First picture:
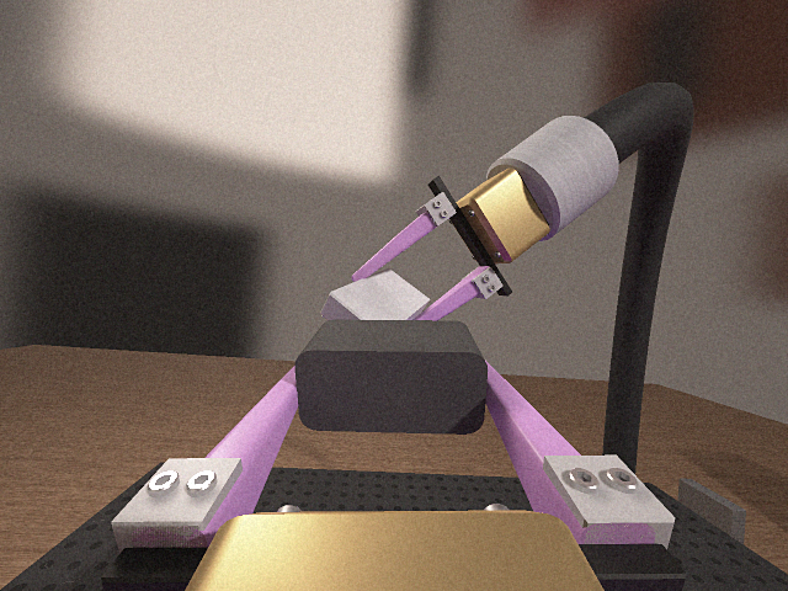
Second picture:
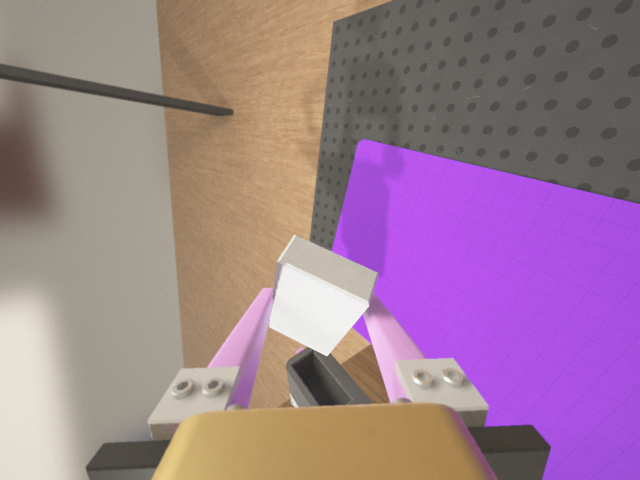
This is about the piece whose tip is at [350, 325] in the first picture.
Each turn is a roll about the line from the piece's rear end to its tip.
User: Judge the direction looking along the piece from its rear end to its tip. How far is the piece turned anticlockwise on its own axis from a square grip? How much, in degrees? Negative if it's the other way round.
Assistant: -25
